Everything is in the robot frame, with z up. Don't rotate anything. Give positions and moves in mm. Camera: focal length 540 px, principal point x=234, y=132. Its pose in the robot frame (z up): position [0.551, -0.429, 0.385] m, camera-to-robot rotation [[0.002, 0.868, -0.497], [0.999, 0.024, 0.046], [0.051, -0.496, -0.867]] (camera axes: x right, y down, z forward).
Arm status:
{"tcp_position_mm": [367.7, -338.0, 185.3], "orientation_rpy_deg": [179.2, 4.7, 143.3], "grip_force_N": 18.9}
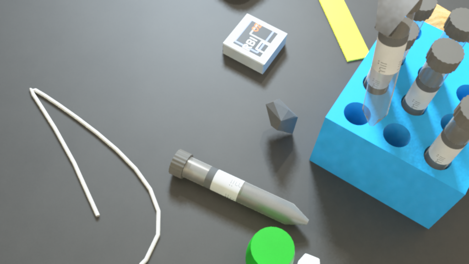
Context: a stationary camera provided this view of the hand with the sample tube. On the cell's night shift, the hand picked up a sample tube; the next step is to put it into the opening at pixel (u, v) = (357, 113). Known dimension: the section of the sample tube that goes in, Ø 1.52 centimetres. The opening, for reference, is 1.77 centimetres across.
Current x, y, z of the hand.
[367.7, -338.0, 185.3]
